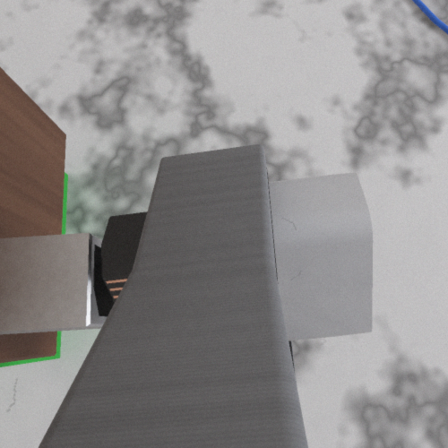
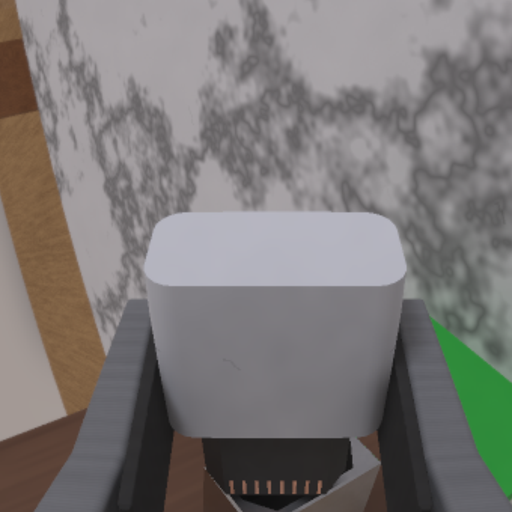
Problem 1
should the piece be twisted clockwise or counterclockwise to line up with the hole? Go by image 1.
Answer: counterclockwise
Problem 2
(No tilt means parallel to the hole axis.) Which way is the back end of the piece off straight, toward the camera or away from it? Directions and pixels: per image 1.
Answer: Toward the camera, by 5°.
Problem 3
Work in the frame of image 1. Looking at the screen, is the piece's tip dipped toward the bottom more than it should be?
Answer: Yes
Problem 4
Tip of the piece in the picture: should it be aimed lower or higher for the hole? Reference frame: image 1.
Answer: higher
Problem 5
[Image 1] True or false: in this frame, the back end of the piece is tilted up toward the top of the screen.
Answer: True
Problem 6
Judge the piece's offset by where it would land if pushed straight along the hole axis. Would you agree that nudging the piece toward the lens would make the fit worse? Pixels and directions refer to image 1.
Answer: Yes
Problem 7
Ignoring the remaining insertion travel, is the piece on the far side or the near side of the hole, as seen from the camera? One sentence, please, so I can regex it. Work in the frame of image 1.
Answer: It is on the near side.
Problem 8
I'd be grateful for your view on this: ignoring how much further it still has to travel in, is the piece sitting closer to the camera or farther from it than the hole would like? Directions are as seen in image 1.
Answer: closer
